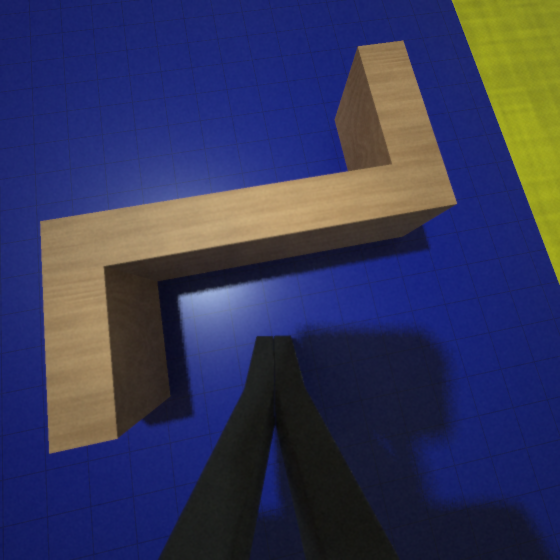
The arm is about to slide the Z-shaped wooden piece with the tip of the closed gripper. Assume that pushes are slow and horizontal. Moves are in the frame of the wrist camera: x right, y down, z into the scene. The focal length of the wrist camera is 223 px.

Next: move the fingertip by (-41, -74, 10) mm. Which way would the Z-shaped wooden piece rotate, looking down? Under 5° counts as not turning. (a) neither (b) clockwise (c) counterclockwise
b
